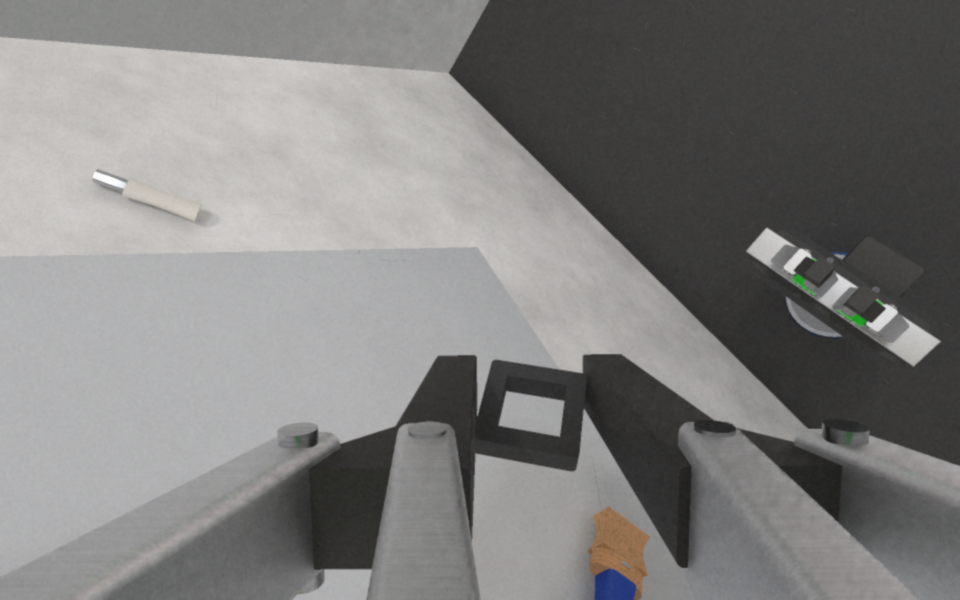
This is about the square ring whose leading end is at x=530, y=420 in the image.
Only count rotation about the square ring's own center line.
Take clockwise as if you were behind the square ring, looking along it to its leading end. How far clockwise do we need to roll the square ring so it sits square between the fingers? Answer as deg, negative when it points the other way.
-12
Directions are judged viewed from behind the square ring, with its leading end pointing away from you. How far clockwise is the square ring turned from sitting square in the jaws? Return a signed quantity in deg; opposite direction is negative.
12
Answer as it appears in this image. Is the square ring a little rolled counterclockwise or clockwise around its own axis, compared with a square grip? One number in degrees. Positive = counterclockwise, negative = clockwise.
-12
